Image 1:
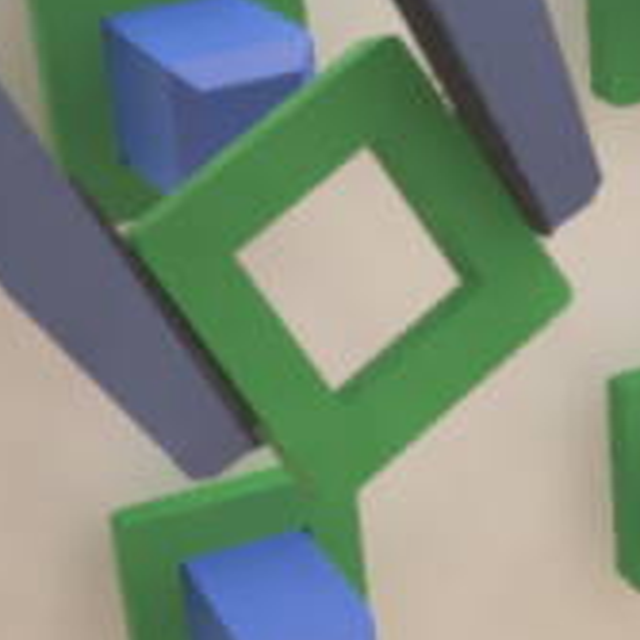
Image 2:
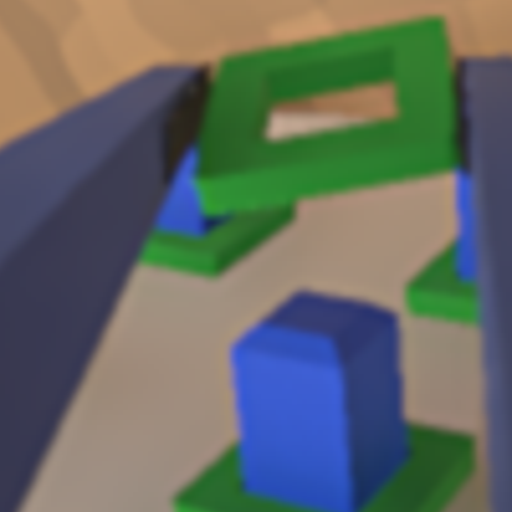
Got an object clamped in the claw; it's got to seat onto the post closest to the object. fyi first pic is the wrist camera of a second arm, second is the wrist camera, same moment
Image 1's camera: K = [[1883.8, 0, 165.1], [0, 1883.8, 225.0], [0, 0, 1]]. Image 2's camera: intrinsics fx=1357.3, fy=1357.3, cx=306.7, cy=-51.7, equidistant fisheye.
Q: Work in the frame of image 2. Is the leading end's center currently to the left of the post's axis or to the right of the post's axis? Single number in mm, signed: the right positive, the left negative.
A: 4
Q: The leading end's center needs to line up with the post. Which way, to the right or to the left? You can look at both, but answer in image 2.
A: left
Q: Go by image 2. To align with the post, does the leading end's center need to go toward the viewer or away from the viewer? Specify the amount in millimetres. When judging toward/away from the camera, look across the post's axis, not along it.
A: 4 mm toward
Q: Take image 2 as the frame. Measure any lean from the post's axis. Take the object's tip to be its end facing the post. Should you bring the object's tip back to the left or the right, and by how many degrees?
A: The left, 10°
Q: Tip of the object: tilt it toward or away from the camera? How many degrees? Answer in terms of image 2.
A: Toward, 11°
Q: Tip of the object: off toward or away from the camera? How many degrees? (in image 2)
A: Away, 11°
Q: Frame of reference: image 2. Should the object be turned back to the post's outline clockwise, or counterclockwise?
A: clockwise
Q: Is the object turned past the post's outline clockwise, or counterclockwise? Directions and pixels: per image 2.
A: counterclockwise
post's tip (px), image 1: [257, 131]
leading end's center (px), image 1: [340, 266]
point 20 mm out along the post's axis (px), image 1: [357, 202]
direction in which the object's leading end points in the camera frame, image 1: [-0.31, -0.04, 0.95]
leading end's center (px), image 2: [335, 128]
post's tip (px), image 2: [314, 312]
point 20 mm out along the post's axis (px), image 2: [298, 121]
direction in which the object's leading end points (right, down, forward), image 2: [0.24, 0.89, 0.38]
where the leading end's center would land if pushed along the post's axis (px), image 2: [347, 291]
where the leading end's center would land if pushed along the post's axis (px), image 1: [255, 197]
